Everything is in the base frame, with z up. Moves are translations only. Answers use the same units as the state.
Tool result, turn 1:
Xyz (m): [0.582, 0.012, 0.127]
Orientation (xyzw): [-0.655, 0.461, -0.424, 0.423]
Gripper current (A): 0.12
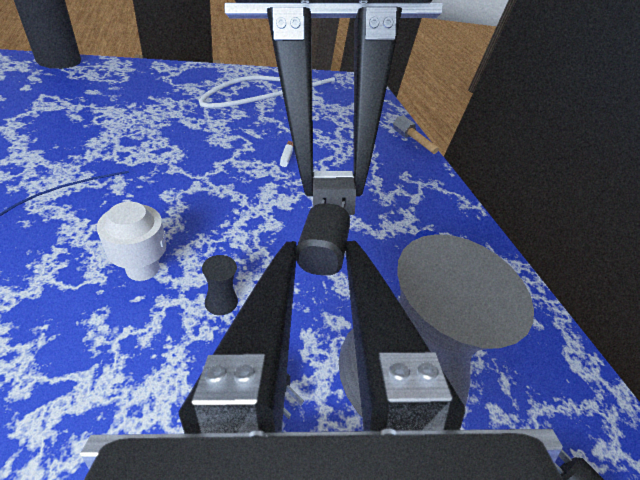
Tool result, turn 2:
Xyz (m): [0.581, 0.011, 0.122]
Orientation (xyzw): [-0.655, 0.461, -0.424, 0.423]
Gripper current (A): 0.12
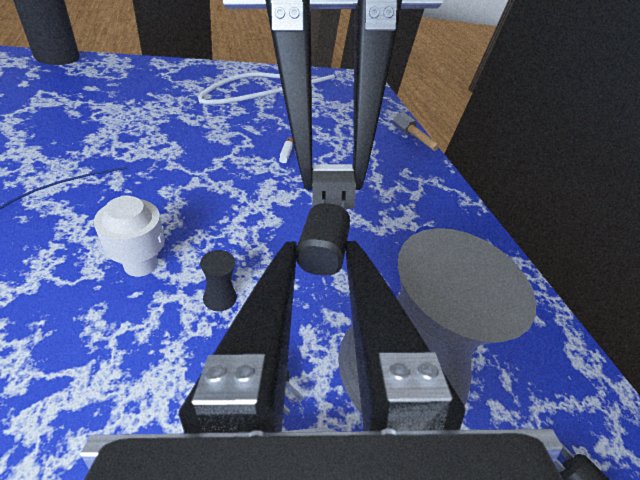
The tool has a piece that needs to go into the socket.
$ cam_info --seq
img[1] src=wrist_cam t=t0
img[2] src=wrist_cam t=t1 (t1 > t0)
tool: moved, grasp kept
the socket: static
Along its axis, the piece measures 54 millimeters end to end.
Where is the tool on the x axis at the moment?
0.581
